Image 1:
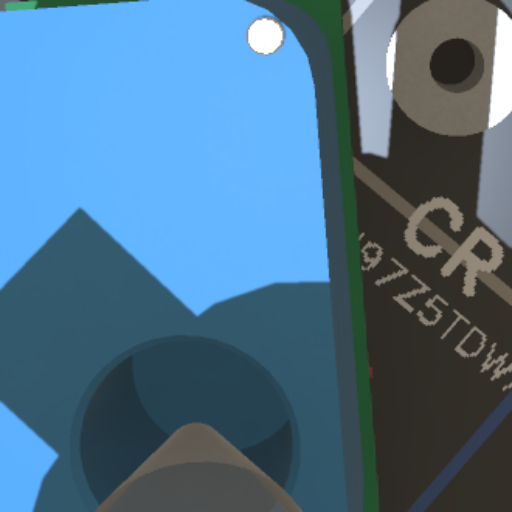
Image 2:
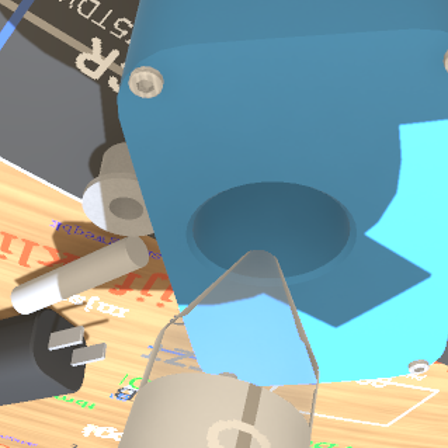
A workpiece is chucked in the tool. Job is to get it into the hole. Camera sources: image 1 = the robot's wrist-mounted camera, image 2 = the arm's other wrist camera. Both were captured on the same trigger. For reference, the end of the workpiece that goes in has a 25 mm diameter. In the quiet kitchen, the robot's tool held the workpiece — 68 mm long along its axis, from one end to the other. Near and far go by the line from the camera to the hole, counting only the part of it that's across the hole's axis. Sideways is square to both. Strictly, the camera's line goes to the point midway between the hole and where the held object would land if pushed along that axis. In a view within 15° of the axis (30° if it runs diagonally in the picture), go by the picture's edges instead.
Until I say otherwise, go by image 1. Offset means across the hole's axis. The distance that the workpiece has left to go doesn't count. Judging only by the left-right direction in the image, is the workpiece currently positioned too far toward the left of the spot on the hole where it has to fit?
No
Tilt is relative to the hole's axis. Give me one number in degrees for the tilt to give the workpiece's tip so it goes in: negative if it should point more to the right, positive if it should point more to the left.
-12°
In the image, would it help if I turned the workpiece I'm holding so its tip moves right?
Yes
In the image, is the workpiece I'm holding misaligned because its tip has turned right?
No
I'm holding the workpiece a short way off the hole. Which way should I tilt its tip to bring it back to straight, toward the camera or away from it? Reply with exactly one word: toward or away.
away
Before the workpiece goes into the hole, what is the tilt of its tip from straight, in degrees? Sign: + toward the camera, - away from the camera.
+5°
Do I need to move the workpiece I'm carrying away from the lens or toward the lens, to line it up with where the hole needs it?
I need to move it away from the lens.
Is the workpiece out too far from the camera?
No
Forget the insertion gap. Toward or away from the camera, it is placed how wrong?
Too much toward the camera
